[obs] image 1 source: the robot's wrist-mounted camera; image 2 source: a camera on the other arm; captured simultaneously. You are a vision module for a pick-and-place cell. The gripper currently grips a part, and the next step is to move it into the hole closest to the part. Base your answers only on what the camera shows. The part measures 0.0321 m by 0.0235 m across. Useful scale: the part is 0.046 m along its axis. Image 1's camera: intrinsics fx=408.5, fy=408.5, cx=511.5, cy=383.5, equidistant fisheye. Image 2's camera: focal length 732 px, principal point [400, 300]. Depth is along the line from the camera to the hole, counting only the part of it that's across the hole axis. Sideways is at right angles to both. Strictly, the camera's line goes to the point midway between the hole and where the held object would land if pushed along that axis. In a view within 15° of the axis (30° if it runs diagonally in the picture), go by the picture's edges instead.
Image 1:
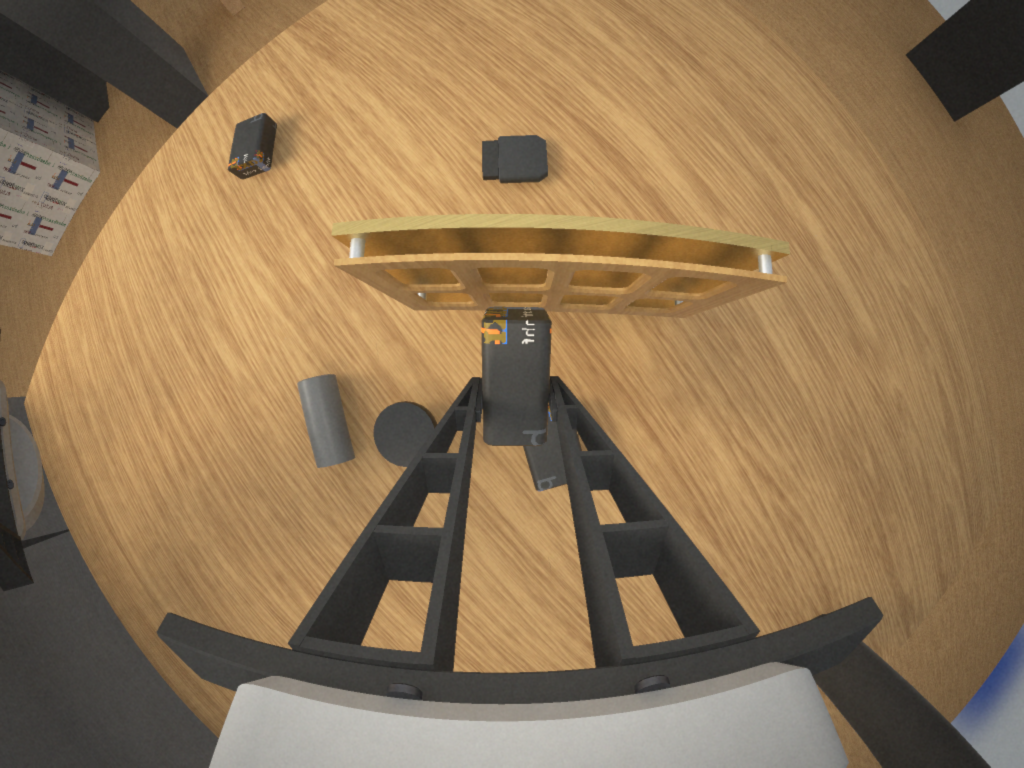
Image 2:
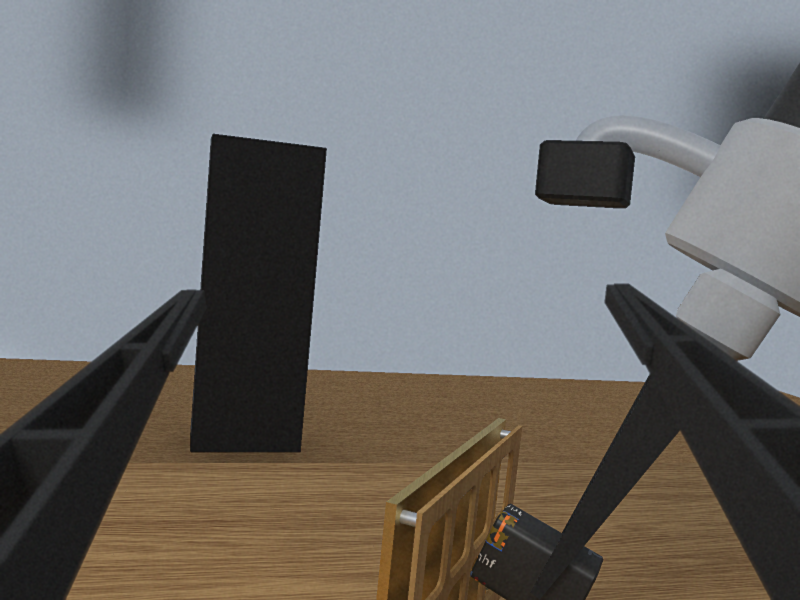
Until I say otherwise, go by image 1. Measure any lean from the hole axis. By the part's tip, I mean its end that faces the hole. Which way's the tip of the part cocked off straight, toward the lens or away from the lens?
Toward
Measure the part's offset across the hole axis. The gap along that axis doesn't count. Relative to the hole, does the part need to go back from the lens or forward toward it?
Forward toward the lens, 1.0 mm.
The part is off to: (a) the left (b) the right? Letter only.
b
